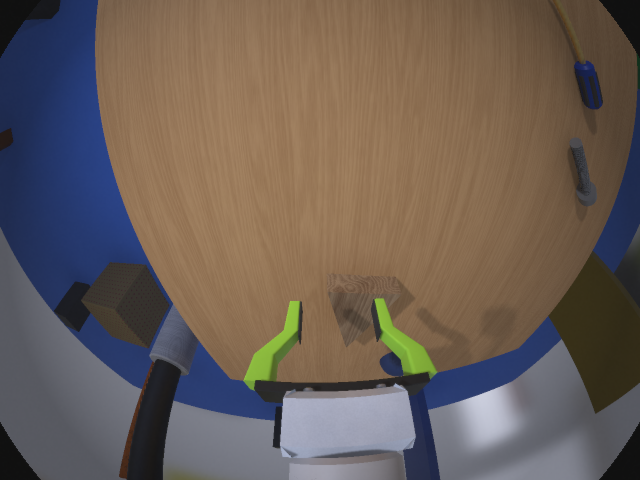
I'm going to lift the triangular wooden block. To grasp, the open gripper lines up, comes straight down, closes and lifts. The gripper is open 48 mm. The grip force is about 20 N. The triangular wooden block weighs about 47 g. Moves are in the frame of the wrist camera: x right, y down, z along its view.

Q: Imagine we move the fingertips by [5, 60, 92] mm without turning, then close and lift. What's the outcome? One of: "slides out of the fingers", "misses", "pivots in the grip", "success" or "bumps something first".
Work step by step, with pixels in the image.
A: Open fingertips: [313, 333] and [356, 331]
Their height above the table: 15 mm
Way in: a finger hits the triangular wooden block at [358, 335].
Answer: bumps something first

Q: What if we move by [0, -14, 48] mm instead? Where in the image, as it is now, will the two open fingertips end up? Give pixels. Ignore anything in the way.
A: [306, 275] and [360, 274]

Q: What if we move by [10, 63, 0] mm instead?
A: [317, 381] and [379, 378]

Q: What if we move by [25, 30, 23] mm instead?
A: [336, 333] and [393, 329]
